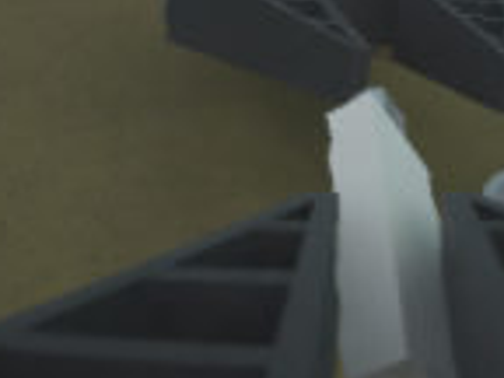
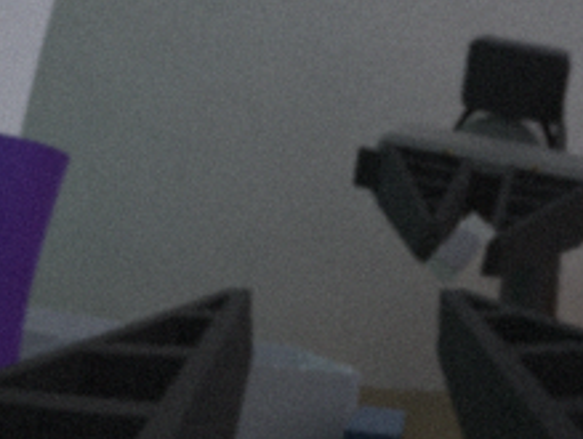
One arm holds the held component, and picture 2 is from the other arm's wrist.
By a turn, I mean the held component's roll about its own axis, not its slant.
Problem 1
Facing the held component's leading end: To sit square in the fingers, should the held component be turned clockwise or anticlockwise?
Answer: Anticlockwise
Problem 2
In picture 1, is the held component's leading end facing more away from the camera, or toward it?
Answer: Away
